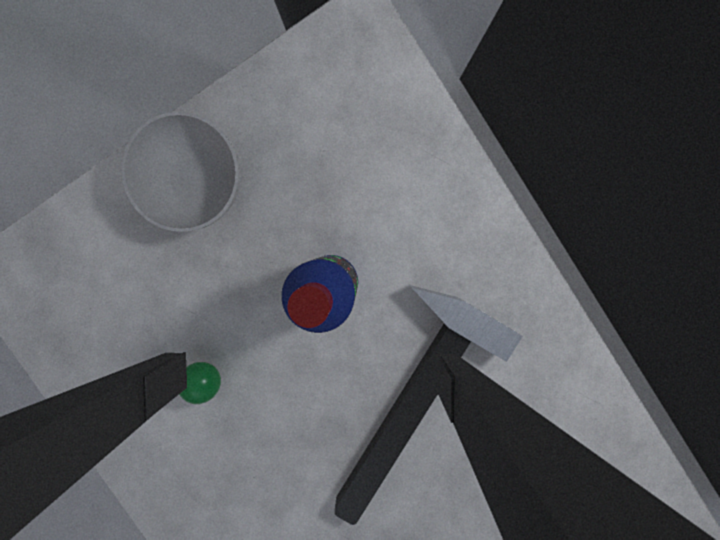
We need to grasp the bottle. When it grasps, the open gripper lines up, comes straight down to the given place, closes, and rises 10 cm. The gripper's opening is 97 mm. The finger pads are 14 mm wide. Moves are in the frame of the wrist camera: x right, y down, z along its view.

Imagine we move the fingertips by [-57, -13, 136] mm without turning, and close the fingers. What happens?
A finger hits the bottle on the way in.

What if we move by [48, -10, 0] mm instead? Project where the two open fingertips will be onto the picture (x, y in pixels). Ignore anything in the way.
[308, 344] and [559, 345]

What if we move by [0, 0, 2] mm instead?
[189, 368] and [434, 370]

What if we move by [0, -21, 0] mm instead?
[186, 317] and [435, 318]

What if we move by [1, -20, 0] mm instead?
[188, 317] and [437, 318]

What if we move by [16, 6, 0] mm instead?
[226, 385] and [476, 387]

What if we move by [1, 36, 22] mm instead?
[210, 438] and [428, 440]

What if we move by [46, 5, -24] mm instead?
[293, 404] and [589, 406]
